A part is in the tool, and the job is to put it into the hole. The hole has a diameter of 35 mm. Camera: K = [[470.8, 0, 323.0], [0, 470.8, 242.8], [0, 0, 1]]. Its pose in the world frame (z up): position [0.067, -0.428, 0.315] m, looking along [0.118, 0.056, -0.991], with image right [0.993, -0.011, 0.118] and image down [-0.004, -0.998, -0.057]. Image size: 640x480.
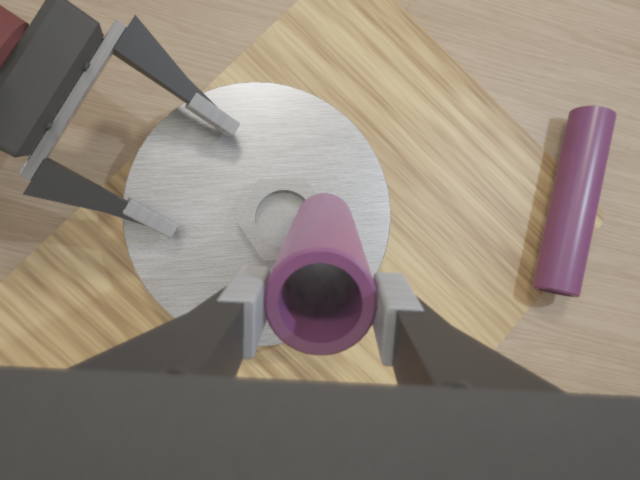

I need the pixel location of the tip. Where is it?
(324,221)
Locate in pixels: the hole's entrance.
(284,218)
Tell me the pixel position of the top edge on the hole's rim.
(284,189)
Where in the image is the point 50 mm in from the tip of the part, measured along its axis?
(323,241)
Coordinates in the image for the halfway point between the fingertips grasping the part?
(320,293)
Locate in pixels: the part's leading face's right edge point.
(352,222)
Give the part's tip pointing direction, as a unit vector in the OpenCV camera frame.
[0.01, -0.21, 0.98]
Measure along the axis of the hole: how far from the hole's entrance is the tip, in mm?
Unclear when looking along the axis: roughly 25 to 54 mm. A side view would settle it.
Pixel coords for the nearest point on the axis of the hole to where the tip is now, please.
(287,210)
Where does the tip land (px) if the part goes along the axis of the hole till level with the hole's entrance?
(316,227)
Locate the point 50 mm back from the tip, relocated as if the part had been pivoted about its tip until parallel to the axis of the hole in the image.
(338,209)
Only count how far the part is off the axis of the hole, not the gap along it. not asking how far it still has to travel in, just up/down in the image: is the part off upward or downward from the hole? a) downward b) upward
a
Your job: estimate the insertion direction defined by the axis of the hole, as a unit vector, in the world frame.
[0.00, 0.00, -1.00]
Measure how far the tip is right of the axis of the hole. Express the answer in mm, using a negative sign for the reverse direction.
19.5
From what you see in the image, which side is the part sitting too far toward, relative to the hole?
The right
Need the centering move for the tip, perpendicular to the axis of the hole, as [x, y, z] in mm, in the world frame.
[-19.5, 5.6, 0.0]
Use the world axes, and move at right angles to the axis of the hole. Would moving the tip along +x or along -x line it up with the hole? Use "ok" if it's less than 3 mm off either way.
-x
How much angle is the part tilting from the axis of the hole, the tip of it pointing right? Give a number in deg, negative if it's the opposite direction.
7.1
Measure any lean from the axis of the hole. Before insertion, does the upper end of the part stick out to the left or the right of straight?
left
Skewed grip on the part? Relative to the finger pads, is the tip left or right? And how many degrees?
0.0°
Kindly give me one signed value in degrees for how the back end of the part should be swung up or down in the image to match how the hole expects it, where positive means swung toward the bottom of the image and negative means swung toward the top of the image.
-15.5°
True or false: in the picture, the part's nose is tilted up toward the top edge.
True
